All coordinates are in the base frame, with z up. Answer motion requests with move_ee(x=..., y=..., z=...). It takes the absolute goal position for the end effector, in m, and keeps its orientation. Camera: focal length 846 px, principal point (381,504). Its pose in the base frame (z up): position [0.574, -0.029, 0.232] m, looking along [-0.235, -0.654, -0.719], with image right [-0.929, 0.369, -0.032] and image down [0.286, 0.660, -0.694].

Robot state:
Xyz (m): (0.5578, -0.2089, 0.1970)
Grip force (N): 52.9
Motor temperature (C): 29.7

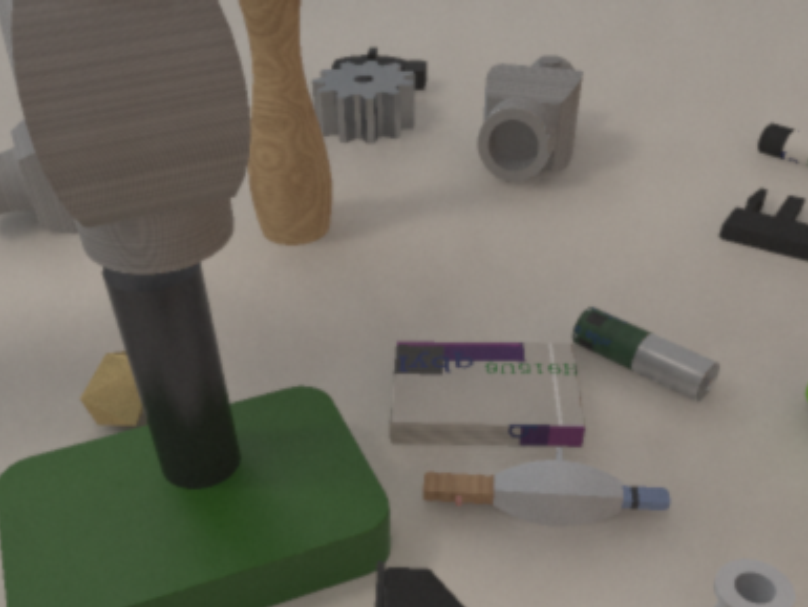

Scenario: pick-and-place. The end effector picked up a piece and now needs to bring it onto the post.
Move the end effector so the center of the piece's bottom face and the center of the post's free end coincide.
move_ee(x=0.5609, y=-0.2148, z=0.1865)
